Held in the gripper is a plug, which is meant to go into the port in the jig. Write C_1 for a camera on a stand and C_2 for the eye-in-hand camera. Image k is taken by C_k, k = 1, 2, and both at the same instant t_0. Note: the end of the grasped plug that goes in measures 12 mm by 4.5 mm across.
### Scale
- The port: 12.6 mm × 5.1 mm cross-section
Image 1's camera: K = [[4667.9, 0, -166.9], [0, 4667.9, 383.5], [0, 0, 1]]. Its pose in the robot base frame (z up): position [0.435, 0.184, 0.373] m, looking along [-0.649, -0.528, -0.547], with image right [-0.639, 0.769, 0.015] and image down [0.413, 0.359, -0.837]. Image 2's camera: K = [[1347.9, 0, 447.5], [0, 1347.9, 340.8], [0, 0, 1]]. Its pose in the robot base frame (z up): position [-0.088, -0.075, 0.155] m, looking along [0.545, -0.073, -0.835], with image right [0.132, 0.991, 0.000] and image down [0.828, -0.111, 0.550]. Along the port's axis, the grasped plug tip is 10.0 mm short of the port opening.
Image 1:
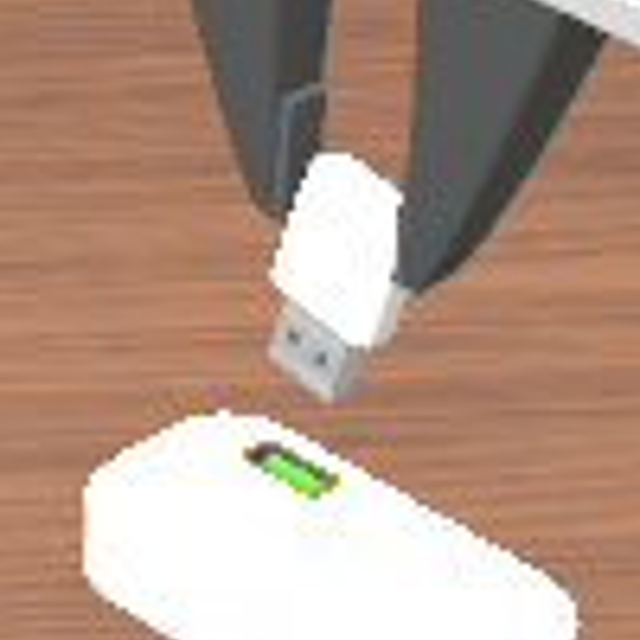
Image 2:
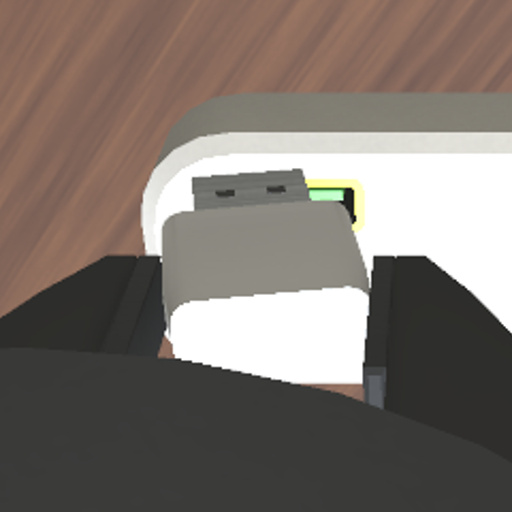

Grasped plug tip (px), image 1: [307, 375]
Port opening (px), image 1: [291, 468]
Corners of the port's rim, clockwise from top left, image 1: [244, 456], [269, 442], [337, 481], [312, 494]
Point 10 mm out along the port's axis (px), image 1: [296, 407]
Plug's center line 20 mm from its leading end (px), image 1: [345, 261]
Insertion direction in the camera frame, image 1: [-0.01, 0.84, 0.55]
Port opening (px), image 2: [301, 205]
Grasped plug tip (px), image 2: [248, 191]
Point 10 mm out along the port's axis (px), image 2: [293, 247]
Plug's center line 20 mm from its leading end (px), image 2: [262, 270]
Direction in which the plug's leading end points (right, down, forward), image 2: [-0.19, -0.48, 0.86]
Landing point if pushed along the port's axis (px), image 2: [259, 151]
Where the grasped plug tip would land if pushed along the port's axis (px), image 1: [301, 436]
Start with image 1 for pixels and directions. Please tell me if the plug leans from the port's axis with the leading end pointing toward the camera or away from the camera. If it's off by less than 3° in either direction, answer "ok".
Away
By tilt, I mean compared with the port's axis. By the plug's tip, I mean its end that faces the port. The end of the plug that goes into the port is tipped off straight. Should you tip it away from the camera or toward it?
toward
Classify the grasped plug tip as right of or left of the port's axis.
Right
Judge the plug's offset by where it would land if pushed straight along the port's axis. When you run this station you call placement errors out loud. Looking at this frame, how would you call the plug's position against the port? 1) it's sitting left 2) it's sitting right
2
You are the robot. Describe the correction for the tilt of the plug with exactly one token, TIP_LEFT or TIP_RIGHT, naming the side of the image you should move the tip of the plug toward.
TIP_RIGHT
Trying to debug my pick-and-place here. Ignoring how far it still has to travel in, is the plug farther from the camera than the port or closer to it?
Farther
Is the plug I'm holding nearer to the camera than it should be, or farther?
It's farther than it should be.
